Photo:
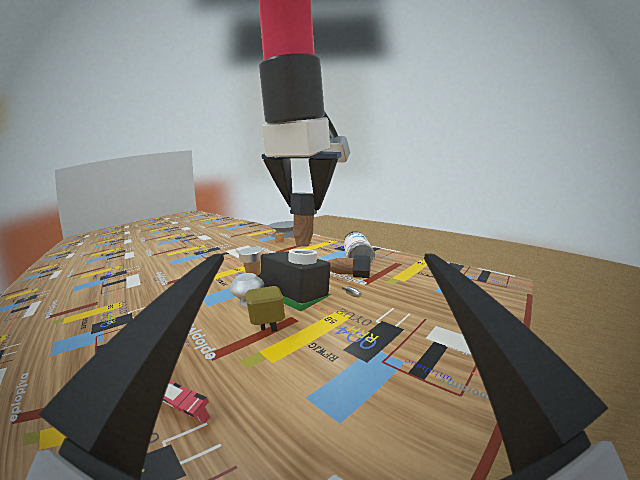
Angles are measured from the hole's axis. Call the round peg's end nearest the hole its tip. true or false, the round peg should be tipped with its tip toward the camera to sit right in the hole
true
